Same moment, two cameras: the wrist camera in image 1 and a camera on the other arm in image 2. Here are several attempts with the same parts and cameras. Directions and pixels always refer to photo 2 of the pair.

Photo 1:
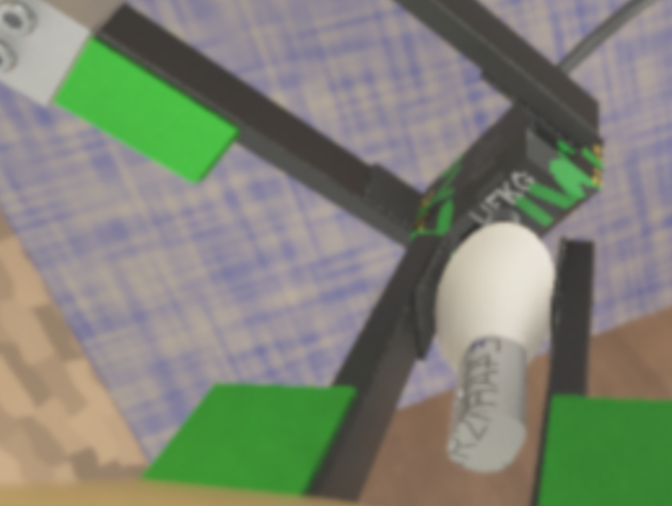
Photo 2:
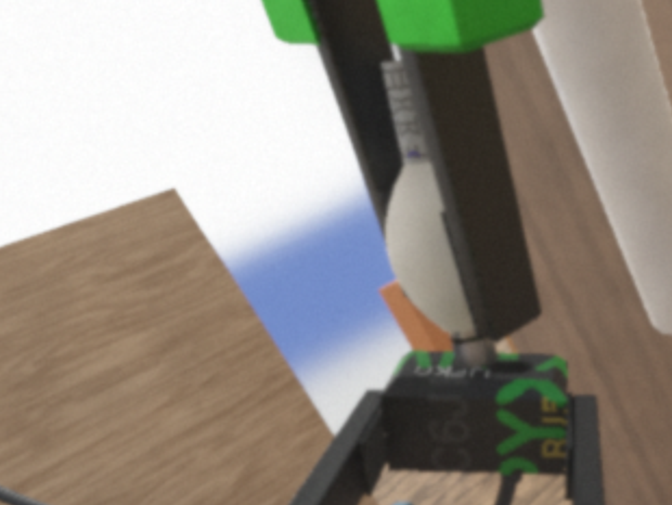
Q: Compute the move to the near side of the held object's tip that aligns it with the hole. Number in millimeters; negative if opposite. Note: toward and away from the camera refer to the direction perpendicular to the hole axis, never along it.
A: 0.6

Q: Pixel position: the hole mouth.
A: [509, 365]

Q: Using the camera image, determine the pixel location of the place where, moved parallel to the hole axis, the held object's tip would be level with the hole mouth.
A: [477, 365]

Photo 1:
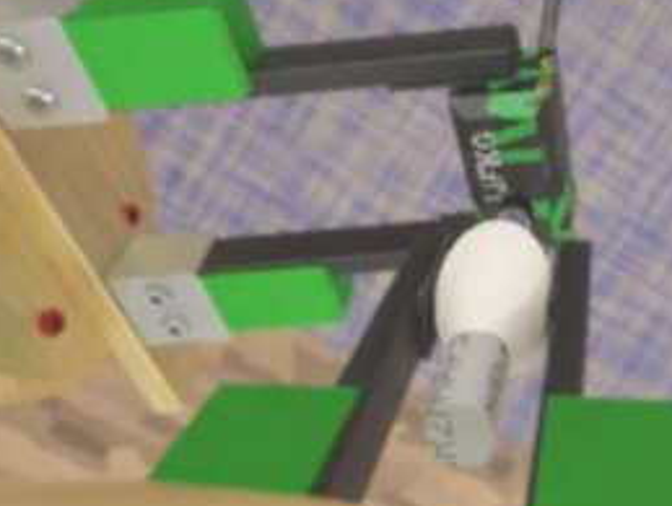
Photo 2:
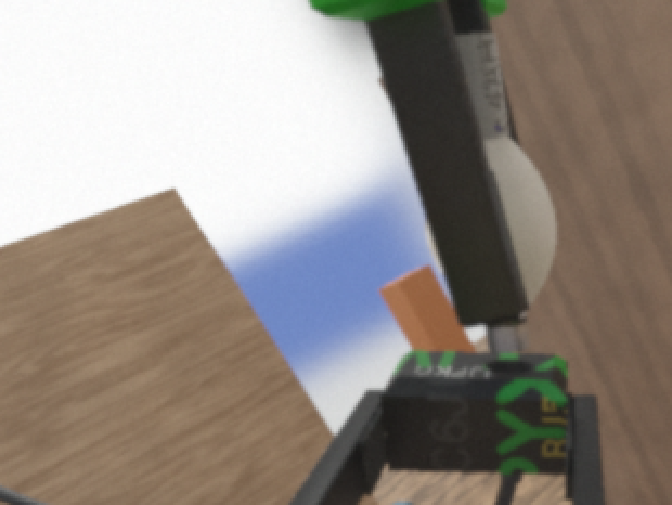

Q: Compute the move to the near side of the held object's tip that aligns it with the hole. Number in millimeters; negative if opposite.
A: 0.0

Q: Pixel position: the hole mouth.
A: [509, 365]

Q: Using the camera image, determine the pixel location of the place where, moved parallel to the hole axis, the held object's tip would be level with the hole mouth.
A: [509, 365]

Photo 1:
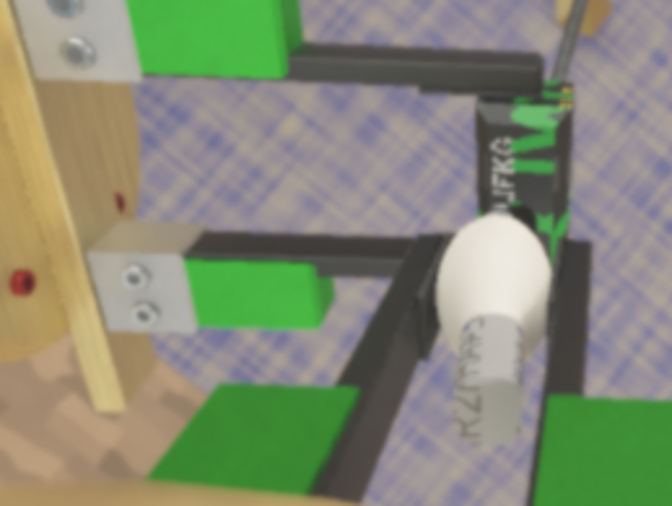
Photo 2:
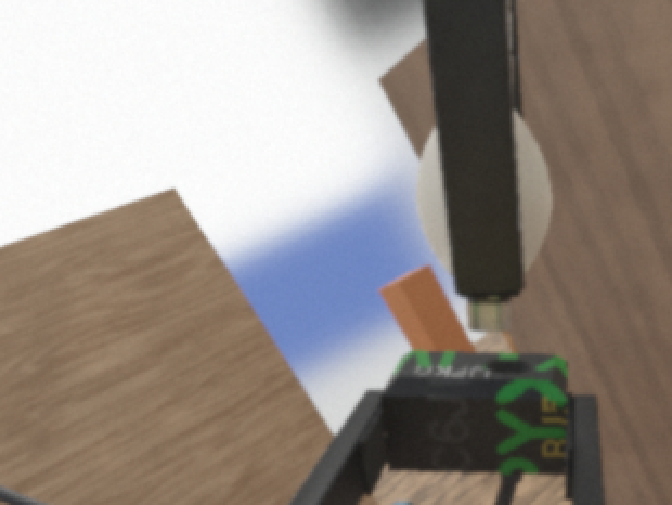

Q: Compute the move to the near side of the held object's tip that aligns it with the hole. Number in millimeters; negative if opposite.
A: -2.2

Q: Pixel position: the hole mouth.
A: [509, 365]

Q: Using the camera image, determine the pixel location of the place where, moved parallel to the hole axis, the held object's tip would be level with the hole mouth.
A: [490, 371]

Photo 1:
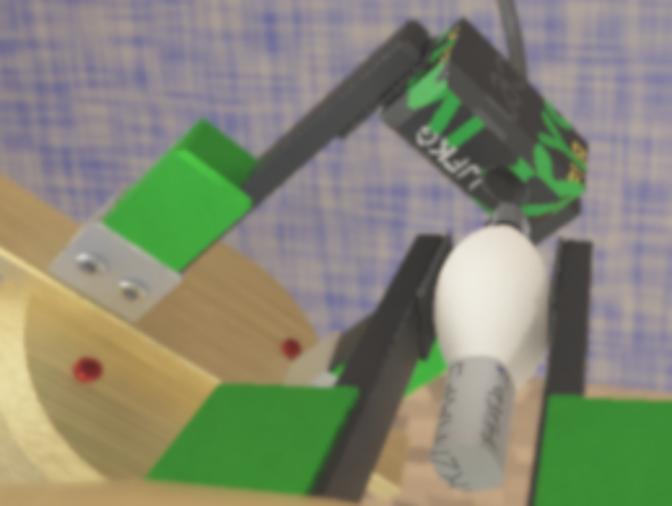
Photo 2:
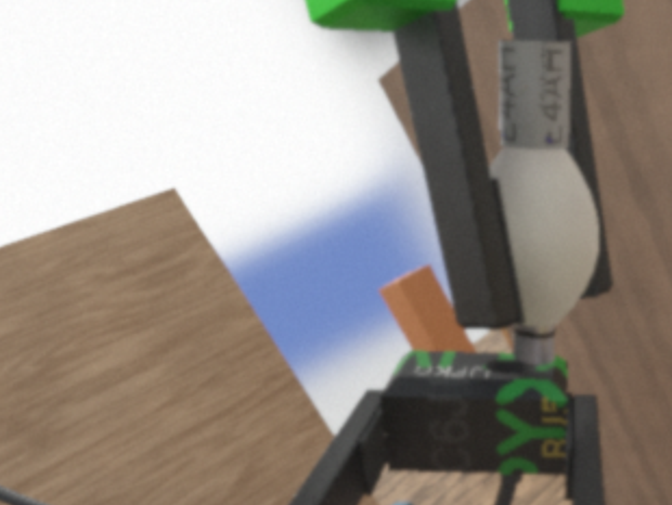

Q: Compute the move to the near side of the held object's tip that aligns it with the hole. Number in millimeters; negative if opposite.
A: -2.7

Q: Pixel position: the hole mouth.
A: [509, 365]

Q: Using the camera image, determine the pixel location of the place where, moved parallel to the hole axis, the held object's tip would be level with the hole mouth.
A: [533, 372]
